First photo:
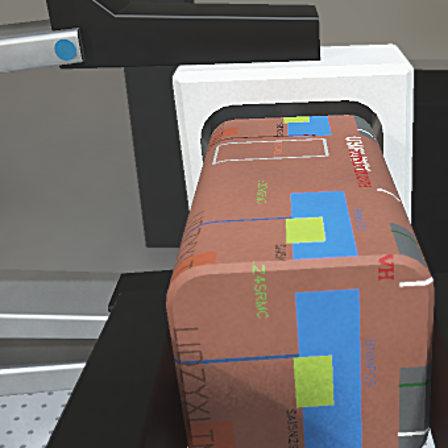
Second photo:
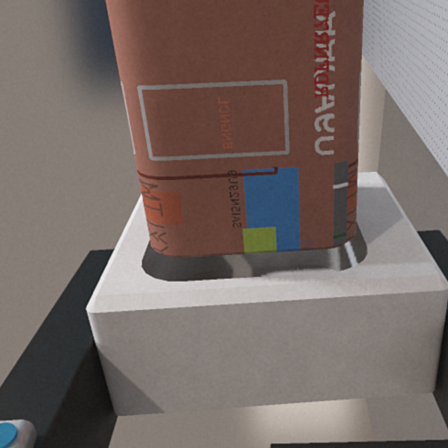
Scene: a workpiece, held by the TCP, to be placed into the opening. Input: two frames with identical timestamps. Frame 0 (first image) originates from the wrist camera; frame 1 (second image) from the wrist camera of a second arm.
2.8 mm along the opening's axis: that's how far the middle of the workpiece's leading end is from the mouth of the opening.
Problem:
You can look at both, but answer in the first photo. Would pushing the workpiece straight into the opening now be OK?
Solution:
Yes. It's lined up and straight, so guide it straight in.
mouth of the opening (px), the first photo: (295, 190)
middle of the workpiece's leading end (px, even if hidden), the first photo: (296, 194)
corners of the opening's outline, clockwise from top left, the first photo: (196, 106), (383, 98), (383, 264), (215, 273)
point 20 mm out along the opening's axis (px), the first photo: (297, 223)
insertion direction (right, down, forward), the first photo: [-0.09, -0.46, 0.88]
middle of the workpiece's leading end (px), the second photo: (254, 211)
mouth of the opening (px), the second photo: (255, 223)
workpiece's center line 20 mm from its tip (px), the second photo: (247, 113)
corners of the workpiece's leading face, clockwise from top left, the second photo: (178, 183), (328, 176), (355, 247), (152, 259)
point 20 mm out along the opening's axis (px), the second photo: (248, 128)
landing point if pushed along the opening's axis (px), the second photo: (255, 223)
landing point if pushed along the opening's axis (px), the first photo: (295, 190)
